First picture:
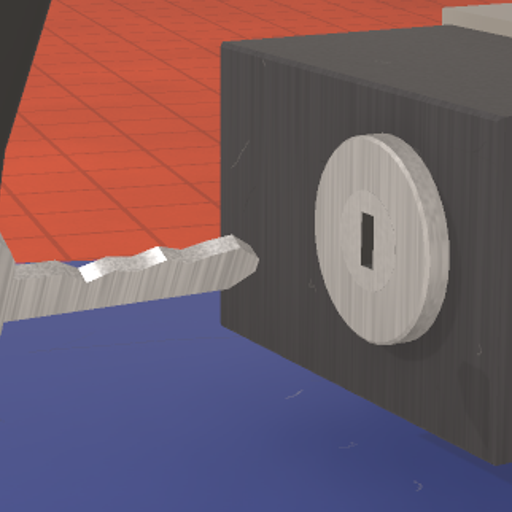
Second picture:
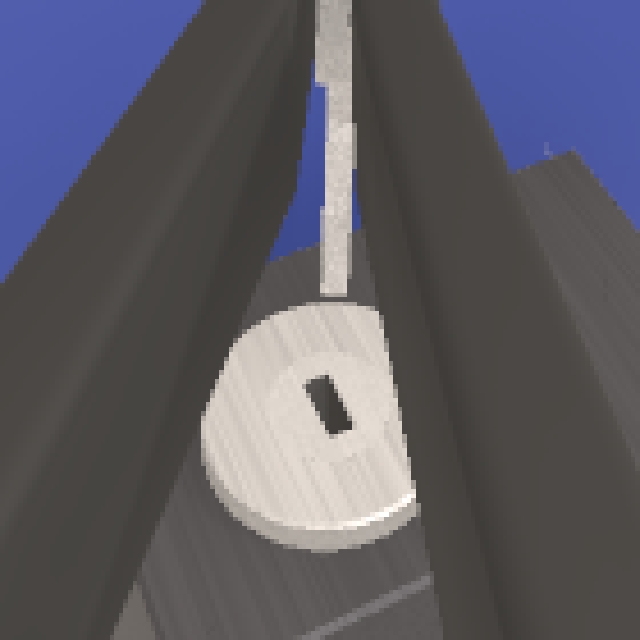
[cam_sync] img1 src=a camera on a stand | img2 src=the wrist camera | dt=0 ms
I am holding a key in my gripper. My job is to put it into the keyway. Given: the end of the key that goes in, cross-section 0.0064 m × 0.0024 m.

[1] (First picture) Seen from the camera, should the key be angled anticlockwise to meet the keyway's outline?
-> Yes
